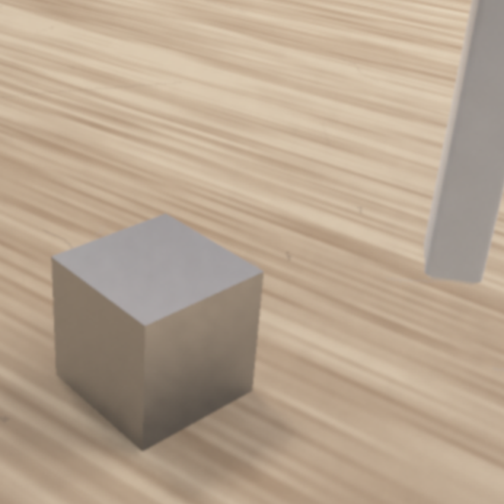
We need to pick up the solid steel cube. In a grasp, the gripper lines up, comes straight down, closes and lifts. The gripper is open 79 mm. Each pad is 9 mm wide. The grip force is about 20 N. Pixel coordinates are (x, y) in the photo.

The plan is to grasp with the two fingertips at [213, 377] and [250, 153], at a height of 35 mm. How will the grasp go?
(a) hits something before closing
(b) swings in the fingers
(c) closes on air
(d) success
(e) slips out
c
